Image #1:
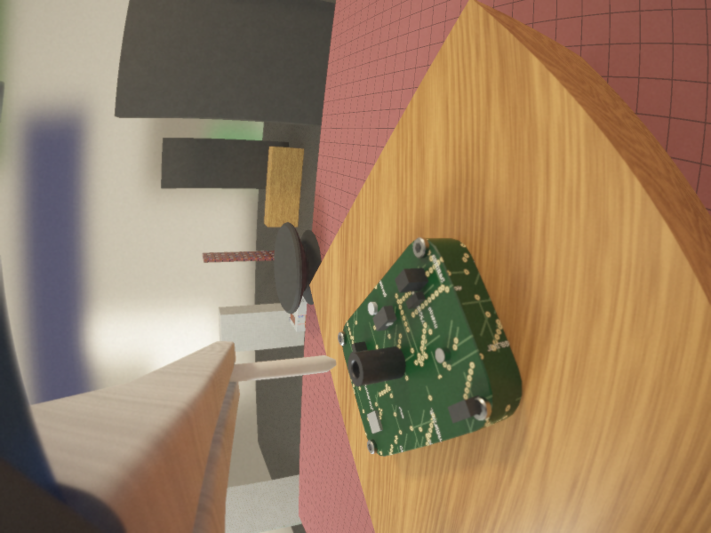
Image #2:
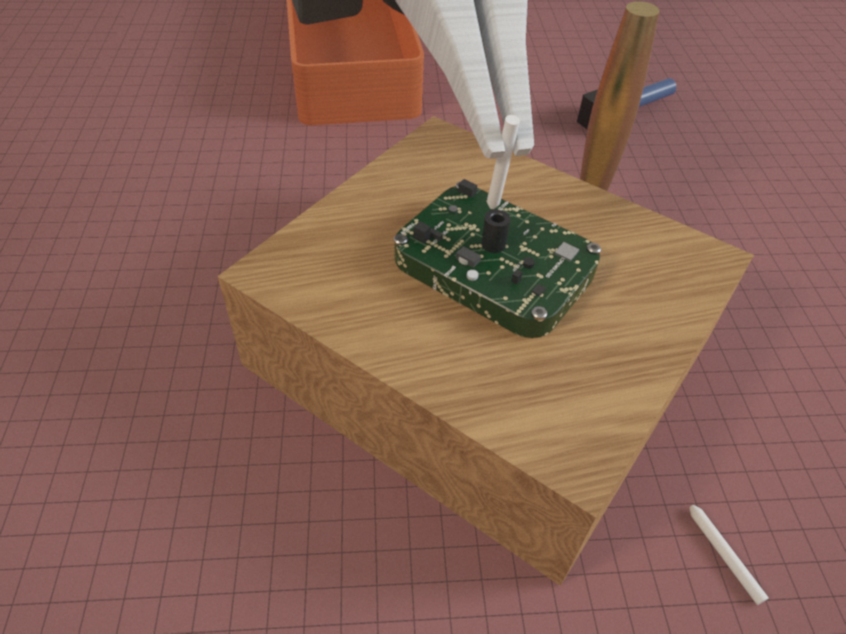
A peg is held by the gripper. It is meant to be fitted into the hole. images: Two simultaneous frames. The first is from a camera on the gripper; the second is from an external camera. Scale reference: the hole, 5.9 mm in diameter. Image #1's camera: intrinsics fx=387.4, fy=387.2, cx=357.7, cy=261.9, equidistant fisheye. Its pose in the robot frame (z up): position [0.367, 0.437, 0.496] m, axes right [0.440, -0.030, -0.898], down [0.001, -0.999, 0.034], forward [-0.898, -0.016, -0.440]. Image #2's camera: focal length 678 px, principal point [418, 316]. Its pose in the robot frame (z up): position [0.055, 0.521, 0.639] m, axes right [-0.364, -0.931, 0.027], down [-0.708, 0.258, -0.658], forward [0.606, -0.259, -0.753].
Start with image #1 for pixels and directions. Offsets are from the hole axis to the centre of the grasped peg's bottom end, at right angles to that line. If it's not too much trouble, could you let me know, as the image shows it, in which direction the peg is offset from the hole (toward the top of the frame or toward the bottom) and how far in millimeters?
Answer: Toward the top of the frame, 3 mm
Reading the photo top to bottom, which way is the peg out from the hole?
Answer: Toward the top
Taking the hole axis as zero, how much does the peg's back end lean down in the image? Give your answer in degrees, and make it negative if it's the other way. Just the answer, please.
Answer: -1
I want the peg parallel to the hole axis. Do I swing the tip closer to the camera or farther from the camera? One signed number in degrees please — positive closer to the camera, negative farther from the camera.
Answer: -6
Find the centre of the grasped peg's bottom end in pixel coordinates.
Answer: [335, 362]
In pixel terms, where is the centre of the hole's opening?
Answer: [355, 369]
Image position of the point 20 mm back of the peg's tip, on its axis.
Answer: [273, 369]
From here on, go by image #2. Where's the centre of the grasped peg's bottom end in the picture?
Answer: [492, 207]
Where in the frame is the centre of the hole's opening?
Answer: [497, 217]
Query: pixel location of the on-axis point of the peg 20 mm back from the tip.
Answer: [500, 172]
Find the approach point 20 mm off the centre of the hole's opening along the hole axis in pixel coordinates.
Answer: [503, 181]
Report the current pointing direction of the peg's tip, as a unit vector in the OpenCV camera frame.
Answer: [-0.08, 0.58, 0.81]
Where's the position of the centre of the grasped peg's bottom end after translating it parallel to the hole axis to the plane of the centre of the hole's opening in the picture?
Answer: [490, 219]
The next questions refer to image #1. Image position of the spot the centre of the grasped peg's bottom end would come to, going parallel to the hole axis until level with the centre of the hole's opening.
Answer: [354, 359]
